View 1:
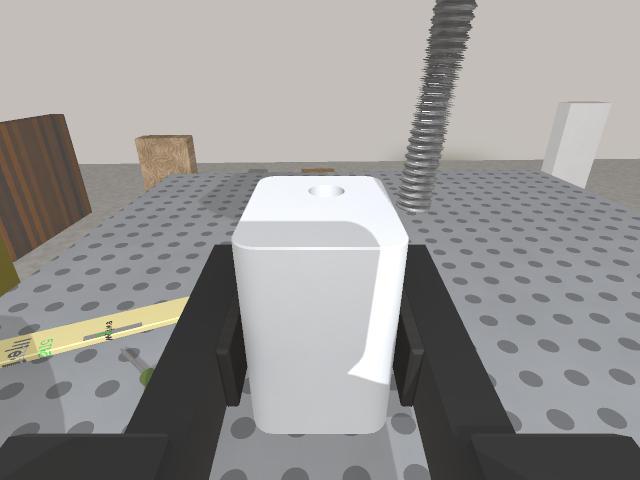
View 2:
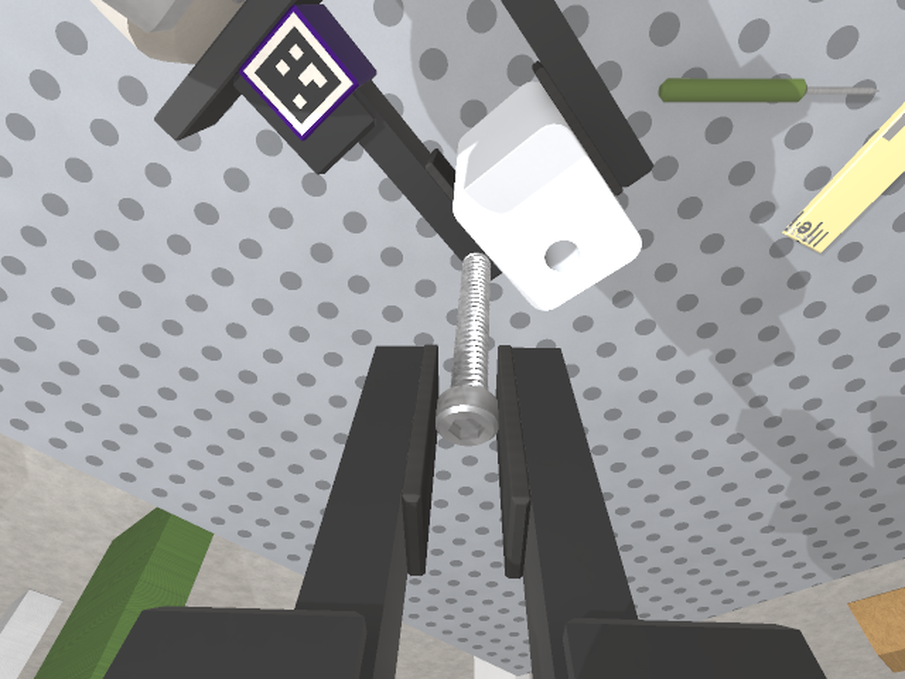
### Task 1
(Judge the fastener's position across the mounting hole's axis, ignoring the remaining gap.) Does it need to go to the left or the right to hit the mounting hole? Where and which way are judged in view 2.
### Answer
right
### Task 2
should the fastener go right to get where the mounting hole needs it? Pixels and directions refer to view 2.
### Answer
yes
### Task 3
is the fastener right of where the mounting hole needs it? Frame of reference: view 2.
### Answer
no
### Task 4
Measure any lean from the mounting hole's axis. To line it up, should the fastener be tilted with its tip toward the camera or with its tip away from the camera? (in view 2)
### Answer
Tilt it 5° with its tip away from the camera.
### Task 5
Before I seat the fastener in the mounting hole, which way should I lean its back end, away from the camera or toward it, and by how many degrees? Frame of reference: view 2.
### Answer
Toward the camera, by 5 degrees.
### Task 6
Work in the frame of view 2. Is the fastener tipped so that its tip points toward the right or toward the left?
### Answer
Its tip points toward the right.
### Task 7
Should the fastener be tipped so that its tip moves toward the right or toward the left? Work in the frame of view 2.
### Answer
Its tip should move toward the left.
